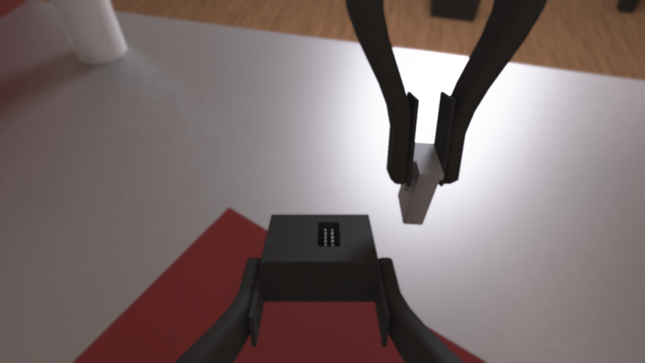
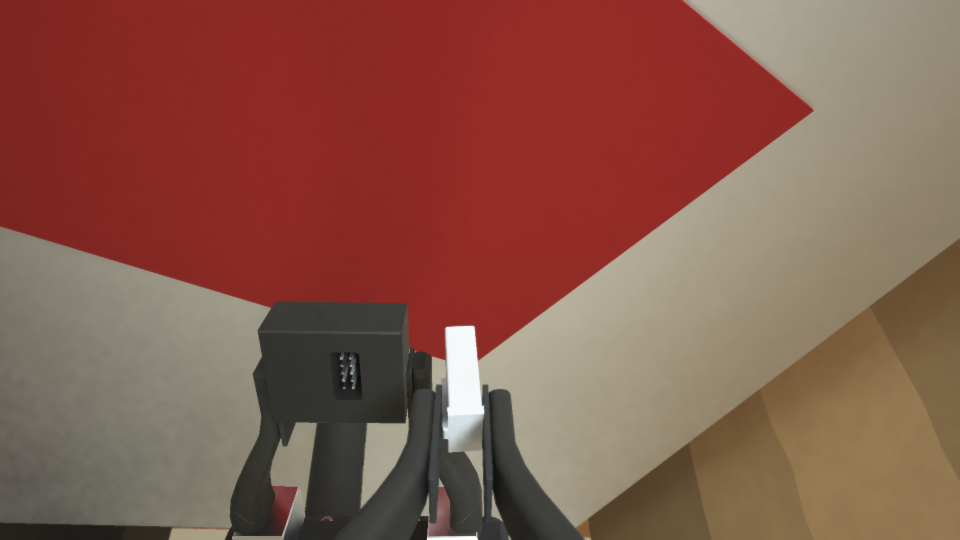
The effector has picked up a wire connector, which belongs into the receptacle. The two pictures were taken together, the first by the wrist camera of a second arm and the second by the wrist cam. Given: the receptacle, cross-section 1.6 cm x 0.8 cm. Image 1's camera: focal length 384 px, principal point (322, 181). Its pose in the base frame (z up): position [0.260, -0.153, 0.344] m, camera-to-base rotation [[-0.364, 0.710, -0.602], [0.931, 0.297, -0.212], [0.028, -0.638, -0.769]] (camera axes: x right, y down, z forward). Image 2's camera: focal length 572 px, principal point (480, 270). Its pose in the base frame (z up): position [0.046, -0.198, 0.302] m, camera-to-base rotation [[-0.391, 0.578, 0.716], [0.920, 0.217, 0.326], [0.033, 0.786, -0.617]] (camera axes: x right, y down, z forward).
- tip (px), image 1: (409, 209)
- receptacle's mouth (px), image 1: (329, 233)
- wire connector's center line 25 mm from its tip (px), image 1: (426, 159)
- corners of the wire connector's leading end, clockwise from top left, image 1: (397, 194), (415, 195), (422, 225), (402, 224)
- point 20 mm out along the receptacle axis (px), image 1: (329, 182)
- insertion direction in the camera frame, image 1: [0.00, 0.91, 0.42]
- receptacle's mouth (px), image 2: (346, 376)
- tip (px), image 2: (459, 344)
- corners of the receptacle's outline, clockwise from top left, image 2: (328, 352), (358, 352), (362, 400), (334, 399)
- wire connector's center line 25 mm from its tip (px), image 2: (465, 430)
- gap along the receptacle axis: 0.28 cm
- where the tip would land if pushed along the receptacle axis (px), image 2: (459, 338)
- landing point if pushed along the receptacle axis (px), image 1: (408, 215)

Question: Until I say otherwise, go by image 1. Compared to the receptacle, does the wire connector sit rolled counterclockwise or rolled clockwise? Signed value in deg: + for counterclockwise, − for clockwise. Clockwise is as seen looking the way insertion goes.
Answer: 0

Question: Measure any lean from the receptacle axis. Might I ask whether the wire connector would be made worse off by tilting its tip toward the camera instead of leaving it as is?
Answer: No

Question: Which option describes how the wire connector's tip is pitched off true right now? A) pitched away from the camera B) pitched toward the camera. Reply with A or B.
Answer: A

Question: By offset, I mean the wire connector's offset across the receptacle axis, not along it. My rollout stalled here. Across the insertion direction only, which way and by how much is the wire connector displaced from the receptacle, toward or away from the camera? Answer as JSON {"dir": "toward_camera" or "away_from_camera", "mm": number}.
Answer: {"dir": "away_from_camera", "mm": 17.2}

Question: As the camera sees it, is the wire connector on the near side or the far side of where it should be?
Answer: the far side

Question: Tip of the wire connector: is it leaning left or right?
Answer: Left.
